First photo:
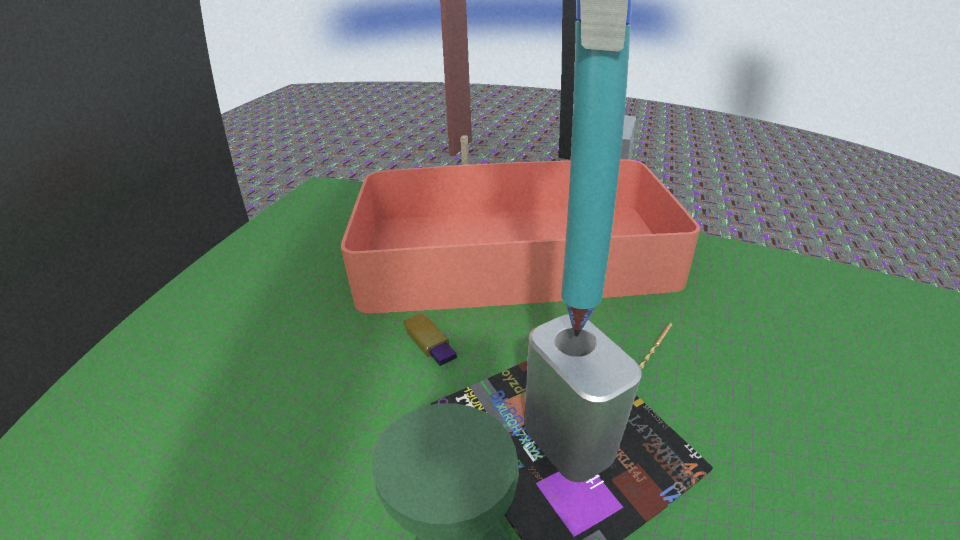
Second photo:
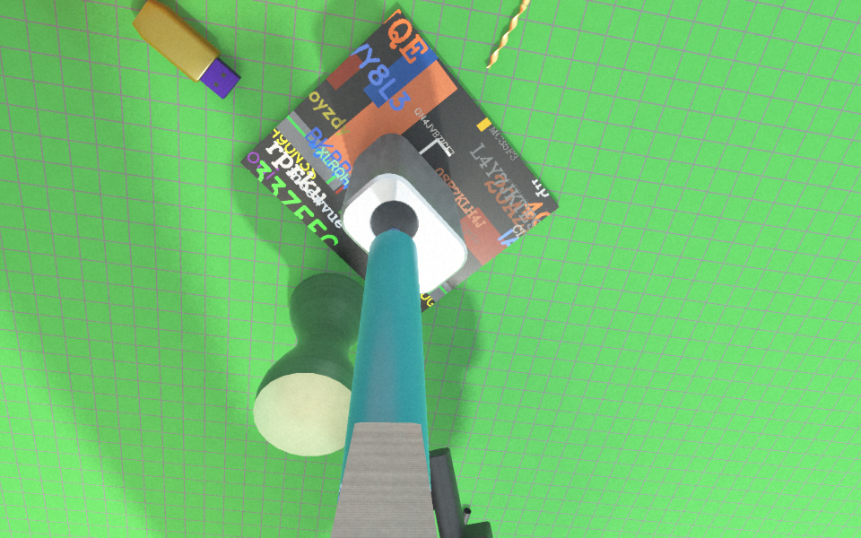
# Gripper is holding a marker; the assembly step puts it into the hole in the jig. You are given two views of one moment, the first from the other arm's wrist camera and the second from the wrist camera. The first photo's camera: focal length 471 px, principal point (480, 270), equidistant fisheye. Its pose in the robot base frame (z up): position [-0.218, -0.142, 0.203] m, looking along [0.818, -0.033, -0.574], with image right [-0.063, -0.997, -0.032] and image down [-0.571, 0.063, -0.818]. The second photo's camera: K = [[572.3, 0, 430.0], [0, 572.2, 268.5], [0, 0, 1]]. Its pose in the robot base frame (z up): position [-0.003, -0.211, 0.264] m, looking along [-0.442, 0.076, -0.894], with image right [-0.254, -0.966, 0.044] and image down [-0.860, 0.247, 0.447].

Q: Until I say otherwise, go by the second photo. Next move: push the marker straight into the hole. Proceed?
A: Yes. It's lined up and straight, so slide it straight in.
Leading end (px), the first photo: (576, 335)
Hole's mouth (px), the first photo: (575, 341)
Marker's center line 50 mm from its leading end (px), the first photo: (588, 231)
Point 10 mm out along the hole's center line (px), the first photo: (577, 323)
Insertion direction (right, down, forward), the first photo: [0.03, 0.82, 0.57]
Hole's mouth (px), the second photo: (394, 223)
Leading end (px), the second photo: (394, 228)
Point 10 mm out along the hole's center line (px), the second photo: (393, 234)
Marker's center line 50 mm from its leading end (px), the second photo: (391, 295)
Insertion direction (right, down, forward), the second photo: [-0.04, -0.45, 0.89]
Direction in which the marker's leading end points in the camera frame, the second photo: [-0.04, -0.45, 0.89]
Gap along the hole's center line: 3.7 mm
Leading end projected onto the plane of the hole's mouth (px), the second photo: (394, 224)
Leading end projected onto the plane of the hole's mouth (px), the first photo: (575, 341)
